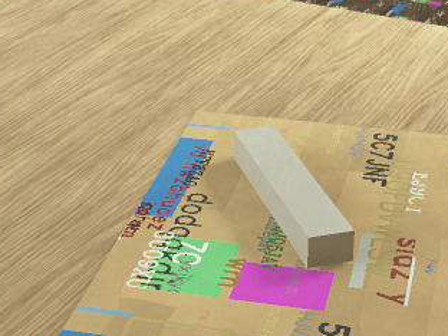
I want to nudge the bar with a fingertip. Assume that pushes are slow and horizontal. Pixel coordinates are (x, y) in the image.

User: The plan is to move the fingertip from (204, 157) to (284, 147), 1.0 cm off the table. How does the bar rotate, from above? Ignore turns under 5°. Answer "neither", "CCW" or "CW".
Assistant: CW
